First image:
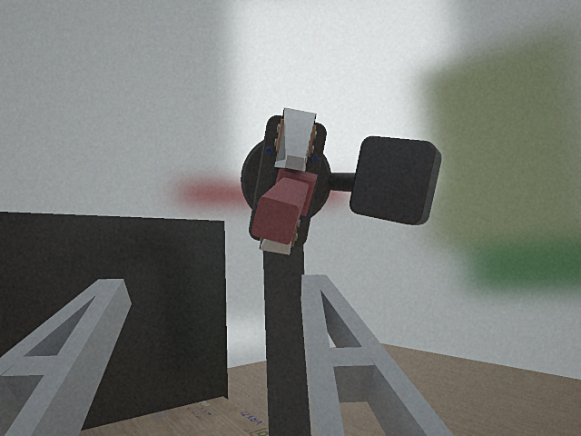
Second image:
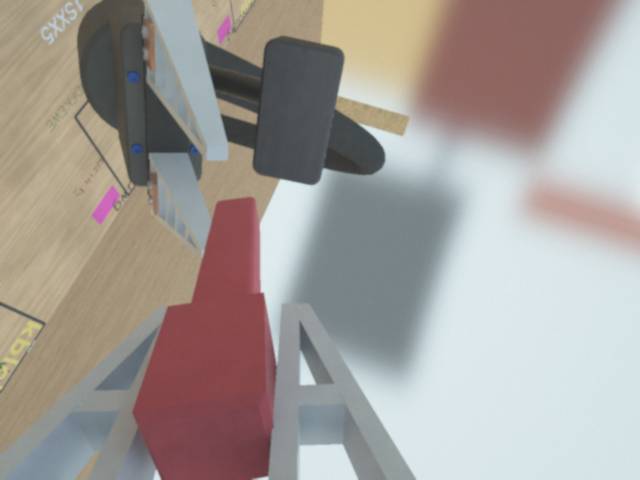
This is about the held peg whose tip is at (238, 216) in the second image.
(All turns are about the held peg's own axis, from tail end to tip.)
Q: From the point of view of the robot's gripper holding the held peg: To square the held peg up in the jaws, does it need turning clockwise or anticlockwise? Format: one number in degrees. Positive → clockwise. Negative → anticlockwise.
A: 5
